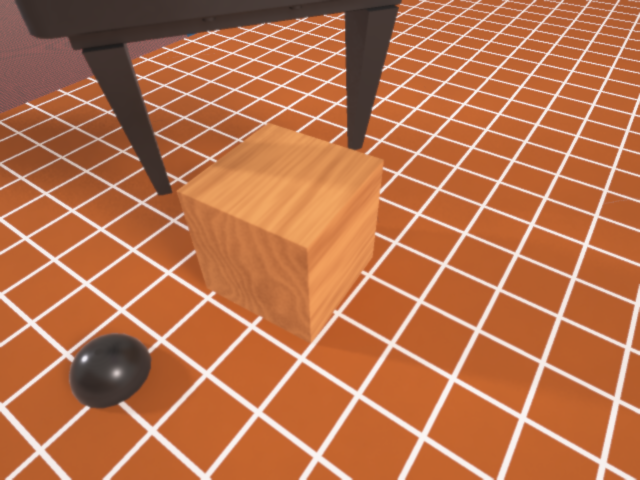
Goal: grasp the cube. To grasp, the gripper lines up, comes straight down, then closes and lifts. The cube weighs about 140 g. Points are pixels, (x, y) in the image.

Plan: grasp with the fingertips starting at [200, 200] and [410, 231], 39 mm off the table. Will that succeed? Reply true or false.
true
